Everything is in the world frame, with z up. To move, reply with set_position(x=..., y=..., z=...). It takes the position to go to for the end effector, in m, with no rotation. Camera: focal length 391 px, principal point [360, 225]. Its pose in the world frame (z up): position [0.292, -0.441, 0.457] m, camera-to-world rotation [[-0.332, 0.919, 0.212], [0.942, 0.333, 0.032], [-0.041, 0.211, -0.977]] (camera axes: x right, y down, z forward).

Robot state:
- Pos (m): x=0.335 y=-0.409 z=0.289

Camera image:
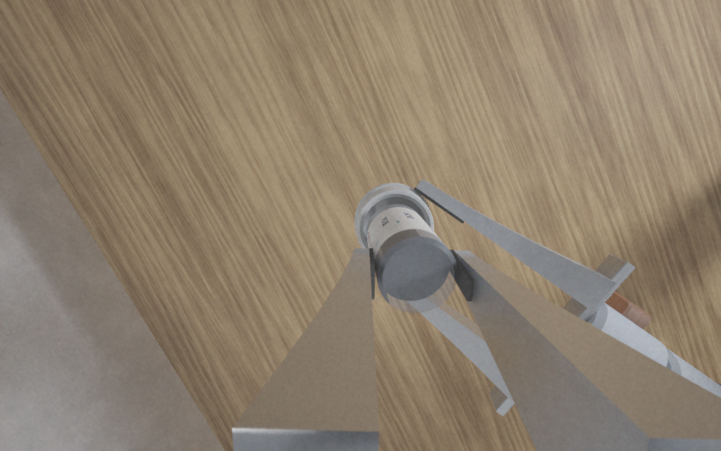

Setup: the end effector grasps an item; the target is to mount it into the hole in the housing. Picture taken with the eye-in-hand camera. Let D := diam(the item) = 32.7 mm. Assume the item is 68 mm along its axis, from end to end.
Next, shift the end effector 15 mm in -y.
set_position(x=0.335, y=-0.424, z=0.289)
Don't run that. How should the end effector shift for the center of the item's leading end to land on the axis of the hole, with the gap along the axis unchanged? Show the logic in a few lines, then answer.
Now at x=0.335 y=-0.409 z=0.289
Move by x=-0.001 y=0.000 z=0.000
x: 0.335 - 0.001 = 0.334
y: -0.409 + 0.000 = -0.409
z: 0.289 + 0.000 = 0.289
Final answer: set_position(x=0.334, y=-0.409, z=0.289)
